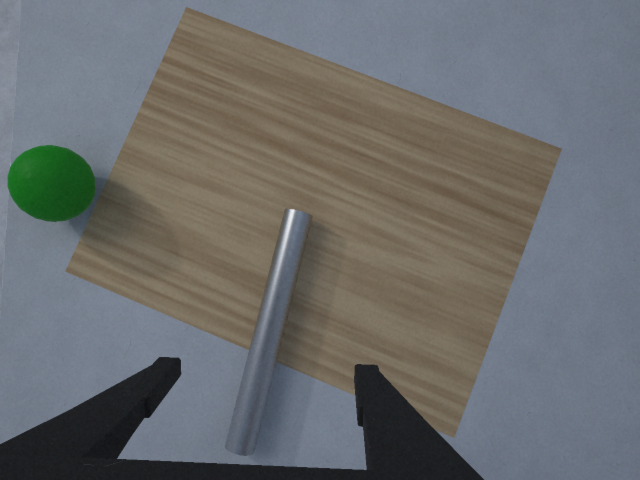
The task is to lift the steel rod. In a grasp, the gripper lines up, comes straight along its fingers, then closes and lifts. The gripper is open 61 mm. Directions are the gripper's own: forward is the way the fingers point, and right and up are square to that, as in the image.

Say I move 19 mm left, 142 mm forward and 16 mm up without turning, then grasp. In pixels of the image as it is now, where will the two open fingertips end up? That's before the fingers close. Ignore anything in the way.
[224, 247] and [317, 250]

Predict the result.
The fingers miss it, and close on air.

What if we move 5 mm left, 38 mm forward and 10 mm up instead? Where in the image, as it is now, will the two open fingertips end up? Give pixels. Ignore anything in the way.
[199, 305] and [340, 310]

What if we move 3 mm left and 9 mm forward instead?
[183, 355] and [346, 361]

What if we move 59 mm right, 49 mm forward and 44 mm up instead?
[347, 228] and [487, 232]

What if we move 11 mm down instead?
[182, 394] and [353, 401]
